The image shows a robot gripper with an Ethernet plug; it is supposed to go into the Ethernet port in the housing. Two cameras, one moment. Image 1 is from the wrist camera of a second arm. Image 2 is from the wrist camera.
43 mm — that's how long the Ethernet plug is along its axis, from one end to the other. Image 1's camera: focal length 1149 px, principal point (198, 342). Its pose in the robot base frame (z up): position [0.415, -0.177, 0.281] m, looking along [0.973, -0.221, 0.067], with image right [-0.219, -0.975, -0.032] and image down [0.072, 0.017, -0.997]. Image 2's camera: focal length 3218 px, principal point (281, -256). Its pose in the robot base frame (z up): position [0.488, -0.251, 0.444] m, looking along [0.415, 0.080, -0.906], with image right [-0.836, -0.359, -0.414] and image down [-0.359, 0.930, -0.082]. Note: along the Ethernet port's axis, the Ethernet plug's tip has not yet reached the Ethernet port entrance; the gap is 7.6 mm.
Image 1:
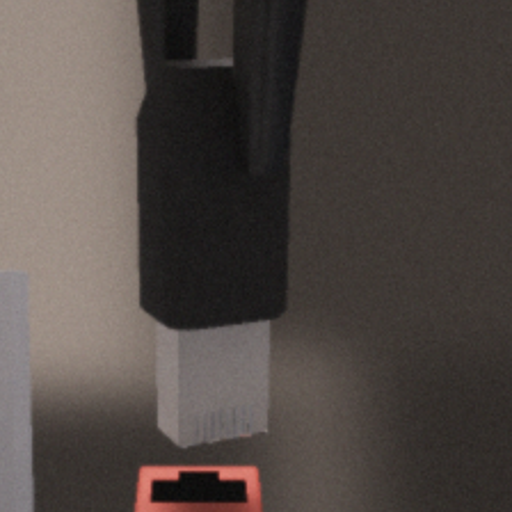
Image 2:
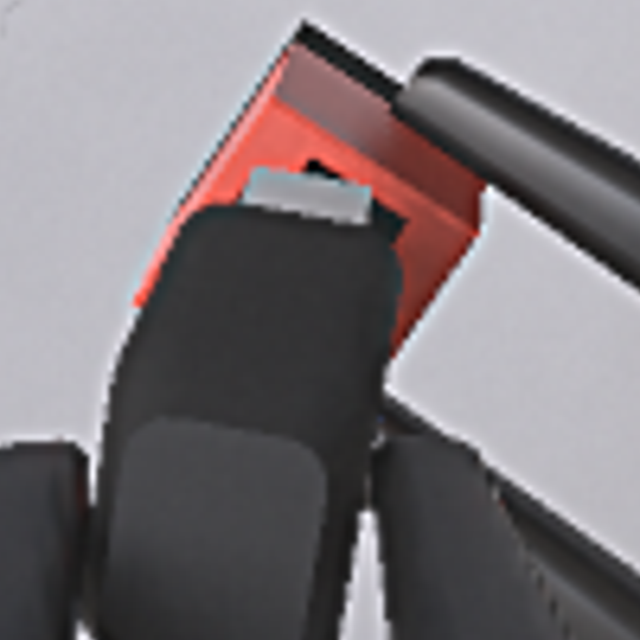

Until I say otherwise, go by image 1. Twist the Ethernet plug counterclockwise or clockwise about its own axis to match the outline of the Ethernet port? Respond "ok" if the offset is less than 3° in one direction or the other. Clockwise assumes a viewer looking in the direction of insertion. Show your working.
Across its tip, its midline runs from (168, 438) to (255, 423)
Matched to the Ethernet port, that would run from (164, 430) to (260, 430)
So it's rolled about 24° counterclockwise
=> clockwise

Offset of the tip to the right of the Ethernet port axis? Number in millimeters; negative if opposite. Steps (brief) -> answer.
Tip at (212, 430), Ethernet port at (198, 490)
Gap along the axis ≈ 7.6 mm
Pushed straight in, it lands at (212, 487)
Its miss has a component of 13.2 px right
Scale that way ≈ 8.15 px/mm
Offset = 13.2 / 8.15 = 1.6 mm
=> 1.6

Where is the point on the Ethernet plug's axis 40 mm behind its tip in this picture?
(213, 94)

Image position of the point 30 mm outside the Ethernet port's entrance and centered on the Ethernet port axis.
(198, 252)

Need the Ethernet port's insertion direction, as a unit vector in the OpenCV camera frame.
[0.00, 0.95, 0.32]

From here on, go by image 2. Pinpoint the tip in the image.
(296, 275)

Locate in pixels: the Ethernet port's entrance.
(304, 270)

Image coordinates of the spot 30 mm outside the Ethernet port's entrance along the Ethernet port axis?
(254, 437)

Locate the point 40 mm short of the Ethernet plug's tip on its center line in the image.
(219, 528)

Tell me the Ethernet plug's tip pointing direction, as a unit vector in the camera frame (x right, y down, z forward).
[0.09, -0.11, 0.99]

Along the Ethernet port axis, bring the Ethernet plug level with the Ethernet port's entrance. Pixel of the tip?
(307, 239)

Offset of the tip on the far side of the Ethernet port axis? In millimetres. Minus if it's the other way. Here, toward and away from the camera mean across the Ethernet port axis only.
-1.8
